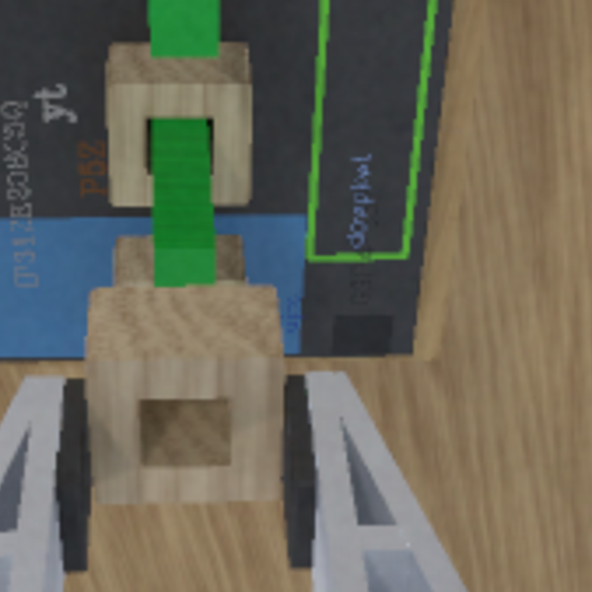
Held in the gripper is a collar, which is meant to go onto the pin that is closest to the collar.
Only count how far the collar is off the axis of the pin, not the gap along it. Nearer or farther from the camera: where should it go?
farther
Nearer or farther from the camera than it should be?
nearer
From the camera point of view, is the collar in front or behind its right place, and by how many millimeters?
In front, 3.4 mm
